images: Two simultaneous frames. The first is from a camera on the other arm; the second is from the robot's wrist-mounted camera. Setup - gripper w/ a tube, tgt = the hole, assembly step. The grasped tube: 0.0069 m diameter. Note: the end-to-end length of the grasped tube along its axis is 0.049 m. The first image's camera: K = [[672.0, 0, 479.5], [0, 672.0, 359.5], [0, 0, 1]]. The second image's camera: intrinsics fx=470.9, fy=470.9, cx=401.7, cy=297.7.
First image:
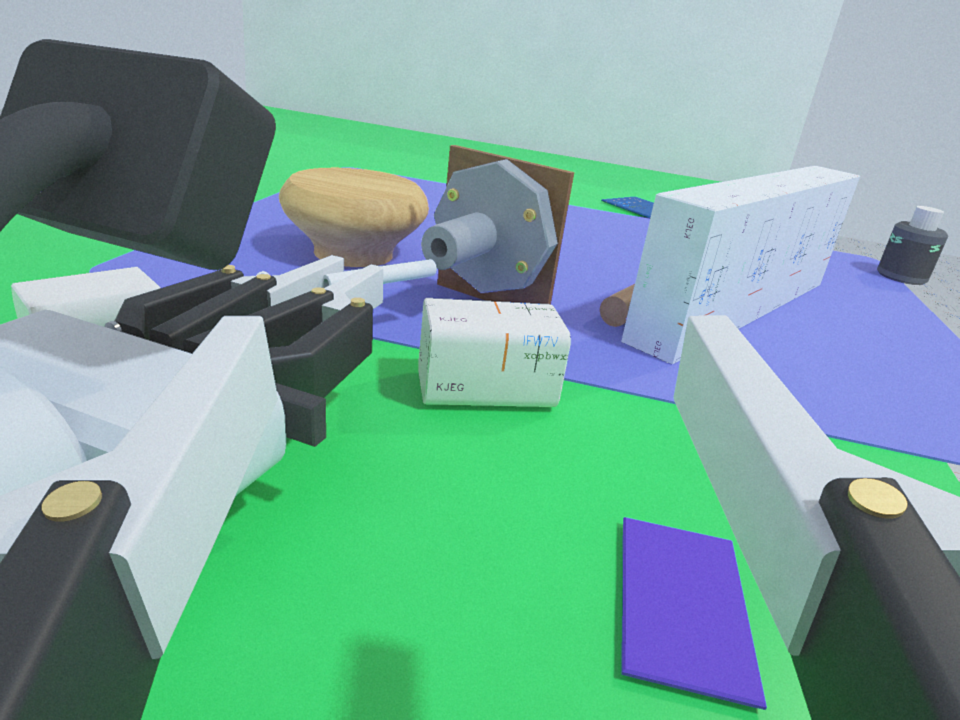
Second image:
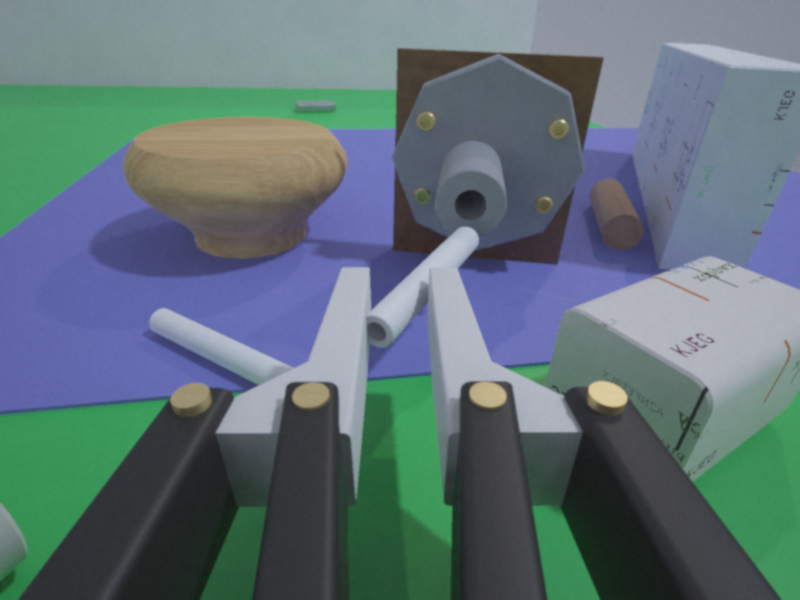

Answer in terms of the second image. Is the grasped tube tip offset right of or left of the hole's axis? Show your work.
Tip at (466,239), hole at (470,205)
Gap along the axis ≈ 4.0 mm
Pushed straight in, it lands at (466,233)
Its miss has a component of 3.2 px left
Scale that way ≈ 3.78 px/mm
Offset = 3.2 / 3.78 = 0.8 mm
Final answer: Left
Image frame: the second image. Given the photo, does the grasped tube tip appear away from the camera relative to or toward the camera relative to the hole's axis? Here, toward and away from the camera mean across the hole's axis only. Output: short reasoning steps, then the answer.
The second image: tip at (466,239), hole at (470,205)
The first image: tip at (431,267), hole at (438,247)
Let g be the gap along the axis, d the offset away from the second image's camera, and s the offset to the right in the second image
s ≈ -0.9 mm
In the second image it looks 8.8 mm out along the axis: 0.33 g + 0.94 d + 0.01 s = 8.8
In the first image it looks 5.9 mm out along the axis: 0.6 g + 0.36 d - 0.72 s = 5.9
Solving: g = 4.0 mm, d = 8.0 mm
Final answer: Away
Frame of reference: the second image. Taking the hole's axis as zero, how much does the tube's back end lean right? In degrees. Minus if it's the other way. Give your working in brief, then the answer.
Tip at (466,239)
30 mm back along its center line: (419,287)
If it were straight, that would be at (463,296)
The difference has a component of 44.7 px left
At about 4.72 px/mm, that's 44.7 / 4.72 = 9.5 mm
Its back end leans asin(9.5 / 30) = 18° that way, so its tip points right
Final answer: -18
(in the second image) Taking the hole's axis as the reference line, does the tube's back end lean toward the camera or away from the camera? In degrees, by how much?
2 degrees toward
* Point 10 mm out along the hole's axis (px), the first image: (425,252)
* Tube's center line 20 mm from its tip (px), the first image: (391,273)
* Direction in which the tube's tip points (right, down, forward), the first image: [0.75, -0.21, 0.62]
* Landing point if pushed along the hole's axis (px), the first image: (436,265)
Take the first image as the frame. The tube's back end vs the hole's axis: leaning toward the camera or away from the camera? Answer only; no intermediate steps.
Away
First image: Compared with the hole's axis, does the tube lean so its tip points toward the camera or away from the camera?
Toward
